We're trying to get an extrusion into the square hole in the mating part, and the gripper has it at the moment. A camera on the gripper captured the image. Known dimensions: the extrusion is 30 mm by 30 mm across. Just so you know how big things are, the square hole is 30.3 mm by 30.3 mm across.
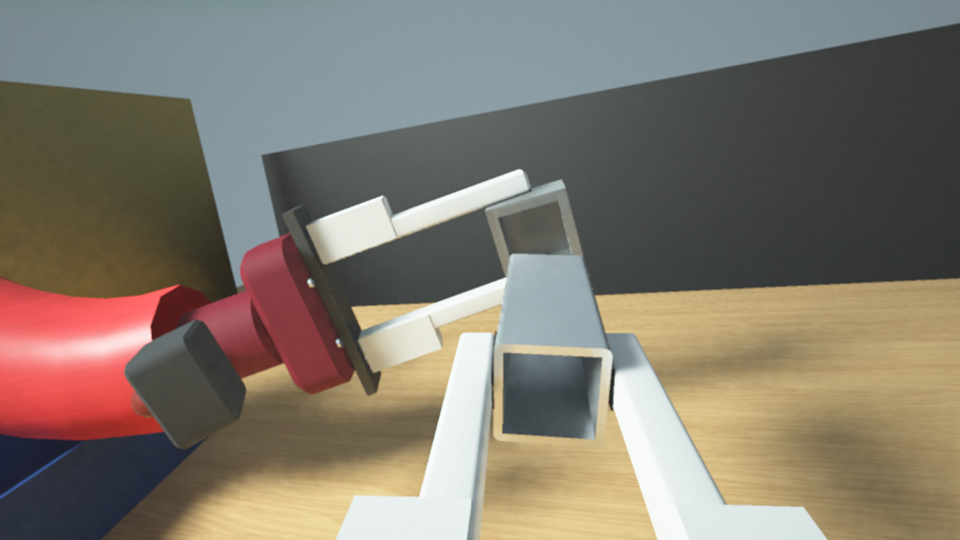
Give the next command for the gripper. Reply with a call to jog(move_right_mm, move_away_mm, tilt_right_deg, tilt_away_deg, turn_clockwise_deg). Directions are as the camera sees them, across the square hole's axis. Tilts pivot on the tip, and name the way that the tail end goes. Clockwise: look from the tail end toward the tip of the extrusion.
jog(-2.1, -9.8, 1, -1, -17)

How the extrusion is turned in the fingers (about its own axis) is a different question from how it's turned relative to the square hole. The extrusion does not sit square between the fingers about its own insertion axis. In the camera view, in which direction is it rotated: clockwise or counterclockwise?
Clockwise

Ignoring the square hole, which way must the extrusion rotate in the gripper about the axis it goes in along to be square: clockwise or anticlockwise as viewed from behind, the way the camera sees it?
anticlockwise

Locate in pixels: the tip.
(545, 289)

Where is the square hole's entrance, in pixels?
(535, 238)

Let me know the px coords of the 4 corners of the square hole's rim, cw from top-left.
(497, 217), (557, 200), (573, 258), (514, 274)

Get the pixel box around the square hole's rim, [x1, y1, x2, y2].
[497, 200, 573, 274]

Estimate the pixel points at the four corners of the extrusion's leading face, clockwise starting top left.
(509, 253), (585, 255), (580, 324), (508, 321)

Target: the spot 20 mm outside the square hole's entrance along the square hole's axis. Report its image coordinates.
(536, 249)

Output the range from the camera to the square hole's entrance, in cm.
24.9 cm

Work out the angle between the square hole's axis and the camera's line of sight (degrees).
14

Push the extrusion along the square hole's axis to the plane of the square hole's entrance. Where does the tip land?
(541, 256)

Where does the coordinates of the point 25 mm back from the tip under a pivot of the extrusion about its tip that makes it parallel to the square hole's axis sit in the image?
(548, 313)
